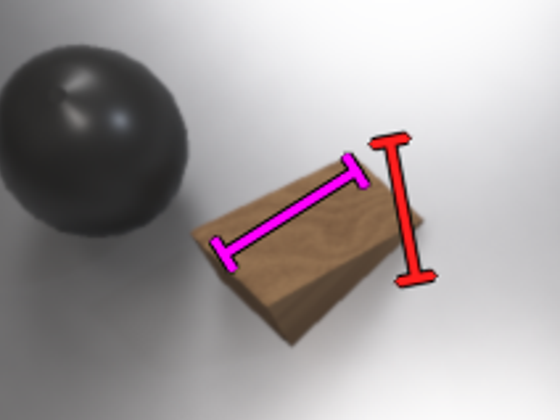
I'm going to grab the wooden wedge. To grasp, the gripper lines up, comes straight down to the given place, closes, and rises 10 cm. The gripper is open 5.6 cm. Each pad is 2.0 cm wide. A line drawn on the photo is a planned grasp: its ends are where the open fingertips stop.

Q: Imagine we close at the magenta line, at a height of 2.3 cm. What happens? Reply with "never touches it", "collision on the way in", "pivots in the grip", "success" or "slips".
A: collision on the way in
